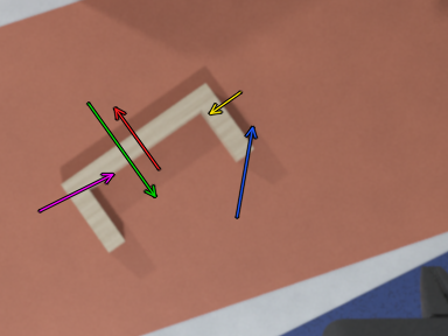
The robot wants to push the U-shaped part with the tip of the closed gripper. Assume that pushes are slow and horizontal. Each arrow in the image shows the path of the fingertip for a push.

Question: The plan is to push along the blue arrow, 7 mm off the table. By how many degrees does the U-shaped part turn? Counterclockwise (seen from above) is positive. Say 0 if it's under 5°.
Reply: 10

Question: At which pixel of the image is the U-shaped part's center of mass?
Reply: (149, 156)

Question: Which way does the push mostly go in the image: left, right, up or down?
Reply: up

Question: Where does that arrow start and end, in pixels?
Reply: From (237, 217) to (252, 127)
